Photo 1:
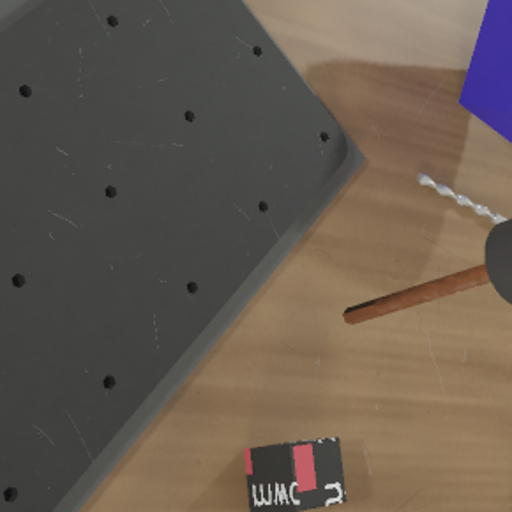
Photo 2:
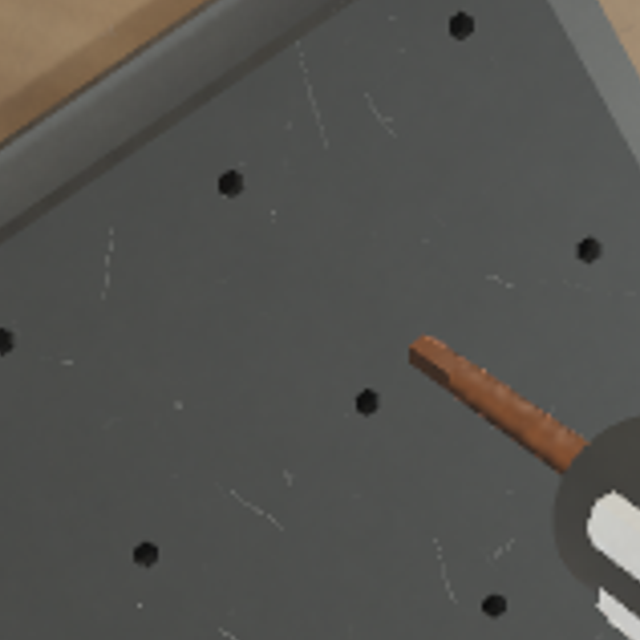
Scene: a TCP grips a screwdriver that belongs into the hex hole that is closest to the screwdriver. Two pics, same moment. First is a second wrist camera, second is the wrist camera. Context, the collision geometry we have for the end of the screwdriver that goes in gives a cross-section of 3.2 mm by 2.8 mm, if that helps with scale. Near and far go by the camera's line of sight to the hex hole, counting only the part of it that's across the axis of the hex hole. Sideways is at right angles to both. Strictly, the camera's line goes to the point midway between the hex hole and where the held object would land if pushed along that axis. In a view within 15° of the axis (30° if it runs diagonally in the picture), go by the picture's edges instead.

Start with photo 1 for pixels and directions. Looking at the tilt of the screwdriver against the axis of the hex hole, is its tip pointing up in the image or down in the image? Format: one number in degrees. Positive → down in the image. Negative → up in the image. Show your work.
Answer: Tip at (348, 316)
30 mm back along its center line: (456, 282)
If it were straight, that would be at (463, 291)
The difference has a component of 9.5 px up in the image
At about 6.2 px/mm, that's 9.5 / 6.2 = 1.5 mm
Its back end leans asin(1.5 / 30) = 3° that way, so its tip points down in the image
Answer: 3
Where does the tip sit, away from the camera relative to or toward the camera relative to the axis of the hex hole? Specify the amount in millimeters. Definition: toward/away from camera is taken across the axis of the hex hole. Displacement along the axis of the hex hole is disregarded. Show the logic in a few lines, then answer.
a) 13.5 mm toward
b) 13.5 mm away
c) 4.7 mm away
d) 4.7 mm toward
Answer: Photo 1: tip at (348, 316), hex hole at (109, 382)
Photo 2: tip at (424, 351), hex hole at (231, 183)
Let g be the gap along the axis, d the offset away from photo 1's camera, and s the offset downward in photo 1
s ≈ -2.9 mm
In photo 1 it looks 44.0 mm out along the axis: 0.46 g + 0.89 d + 0.01 s = 44.0
In photo 2 it looks 21.6 mm out along the axis: 0.28 g - 0.85 d - 0.44 s = 21.6
Solving: g = 86.7 mm, d = 4.7 mm
Answer: c
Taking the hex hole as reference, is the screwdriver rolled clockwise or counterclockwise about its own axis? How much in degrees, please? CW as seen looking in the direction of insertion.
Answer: Unclear from this view: somewhere between 26 deg clockwise and 7 deg counterclockwise. I'd look again from closer, or from another side.
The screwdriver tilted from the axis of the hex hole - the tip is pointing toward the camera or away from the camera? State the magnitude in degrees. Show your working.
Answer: If it were straight, the screwdriver would be seen about 40° from end-on
It's seen about 38° from end-on
Its back end leans 40 - 38 = 2° toward the camera, so its tip points away from the camera
Answer: away, 2 deg
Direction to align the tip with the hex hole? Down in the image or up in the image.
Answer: down
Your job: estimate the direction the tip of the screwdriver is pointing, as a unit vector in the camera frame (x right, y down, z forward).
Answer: [-0.59, 0.33, 0.73]
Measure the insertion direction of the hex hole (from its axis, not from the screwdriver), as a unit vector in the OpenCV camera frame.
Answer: [-0.63, 0.28, 0.72]
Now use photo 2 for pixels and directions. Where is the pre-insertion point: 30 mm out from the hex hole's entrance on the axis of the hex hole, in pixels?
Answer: (299, 221)
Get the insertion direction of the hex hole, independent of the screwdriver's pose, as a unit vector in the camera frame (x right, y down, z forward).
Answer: [-0.19, -0.28, 0.94]
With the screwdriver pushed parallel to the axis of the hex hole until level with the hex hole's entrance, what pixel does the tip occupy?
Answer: (194, 207)
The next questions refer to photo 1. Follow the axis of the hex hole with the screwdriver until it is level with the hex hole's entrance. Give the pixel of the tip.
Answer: (123, 366)
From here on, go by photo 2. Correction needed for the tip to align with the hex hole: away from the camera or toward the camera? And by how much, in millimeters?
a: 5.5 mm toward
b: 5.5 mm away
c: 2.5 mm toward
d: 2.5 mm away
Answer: d
